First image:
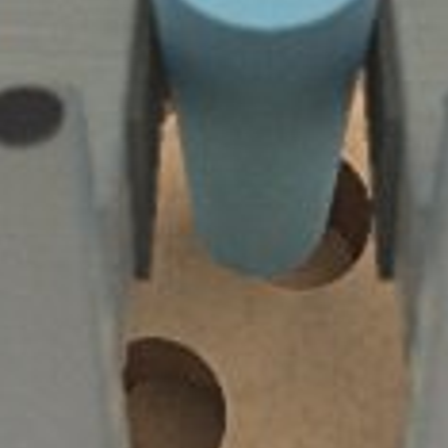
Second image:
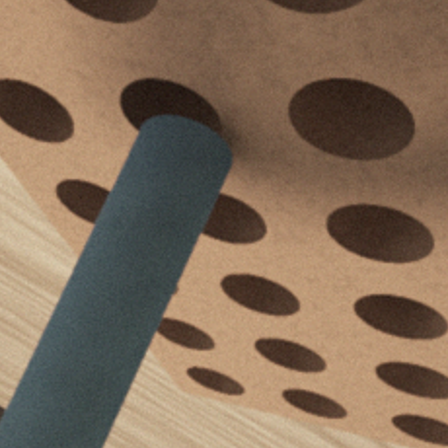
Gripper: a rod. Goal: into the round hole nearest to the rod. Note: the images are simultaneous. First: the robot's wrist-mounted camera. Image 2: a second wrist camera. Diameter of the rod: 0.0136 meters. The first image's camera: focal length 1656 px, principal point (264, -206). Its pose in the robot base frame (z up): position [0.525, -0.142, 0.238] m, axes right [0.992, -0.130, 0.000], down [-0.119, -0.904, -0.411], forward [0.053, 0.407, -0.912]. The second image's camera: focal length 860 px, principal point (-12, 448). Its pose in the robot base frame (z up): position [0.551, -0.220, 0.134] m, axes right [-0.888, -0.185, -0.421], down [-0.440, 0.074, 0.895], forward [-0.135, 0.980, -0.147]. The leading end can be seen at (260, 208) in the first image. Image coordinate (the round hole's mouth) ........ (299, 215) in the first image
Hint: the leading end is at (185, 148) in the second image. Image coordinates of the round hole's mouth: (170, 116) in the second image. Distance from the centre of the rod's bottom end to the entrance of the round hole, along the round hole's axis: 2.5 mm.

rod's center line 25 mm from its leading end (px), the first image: (261, 155)
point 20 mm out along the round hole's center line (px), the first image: (304, 176)
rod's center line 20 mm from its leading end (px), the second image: (127, 272)
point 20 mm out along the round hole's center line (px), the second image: (111, 241)
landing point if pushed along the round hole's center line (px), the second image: (192, 132)
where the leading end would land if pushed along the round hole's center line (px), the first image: (260, 212)

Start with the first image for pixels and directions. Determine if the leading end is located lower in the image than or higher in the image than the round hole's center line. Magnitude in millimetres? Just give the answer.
0.2 mm higher

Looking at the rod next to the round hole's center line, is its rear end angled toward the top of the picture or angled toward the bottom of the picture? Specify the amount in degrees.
0°

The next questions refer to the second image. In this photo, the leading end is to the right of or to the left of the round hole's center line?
right
